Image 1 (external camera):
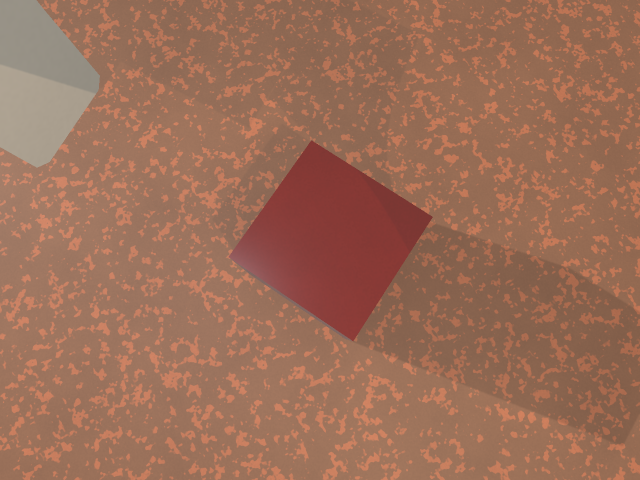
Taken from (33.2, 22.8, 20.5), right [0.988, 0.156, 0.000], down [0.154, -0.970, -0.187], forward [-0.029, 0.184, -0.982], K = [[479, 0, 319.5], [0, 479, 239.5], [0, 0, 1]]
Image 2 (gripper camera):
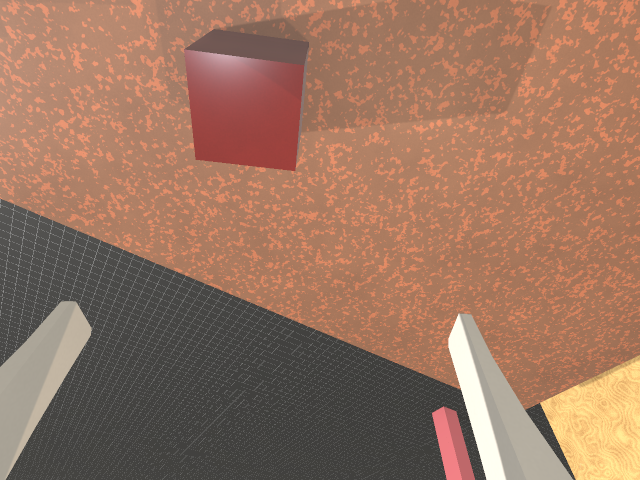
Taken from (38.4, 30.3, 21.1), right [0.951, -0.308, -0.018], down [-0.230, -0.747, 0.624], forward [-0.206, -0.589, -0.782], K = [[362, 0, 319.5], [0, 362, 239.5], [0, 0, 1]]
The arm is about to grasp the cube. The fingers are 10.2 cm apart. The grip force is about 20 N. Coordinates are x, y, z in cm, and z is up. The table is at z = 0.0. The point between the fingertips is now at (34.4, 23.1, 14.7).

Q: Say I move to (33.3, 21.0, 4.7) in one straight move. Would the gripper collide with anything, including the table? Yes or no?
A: No

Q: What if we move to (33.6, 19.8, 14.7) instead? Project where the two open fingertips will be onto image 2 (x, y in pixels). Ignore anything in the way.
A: (132, 382) and (436, 392)

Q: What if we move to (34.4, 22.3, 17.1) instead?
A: (54, 415) and (483, 428)
